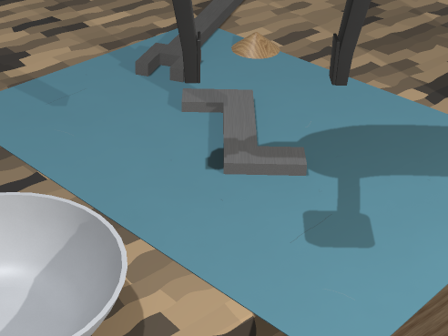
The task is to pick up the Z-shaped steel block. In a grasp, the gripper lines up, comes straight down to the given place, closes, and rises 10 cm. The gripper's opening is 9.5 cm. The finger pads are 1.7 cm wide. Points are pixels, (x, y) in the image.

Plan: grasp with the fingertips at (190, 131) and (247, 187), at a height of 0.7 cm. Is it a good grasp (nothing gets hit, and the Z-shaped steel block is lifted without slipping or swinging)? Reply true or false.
false
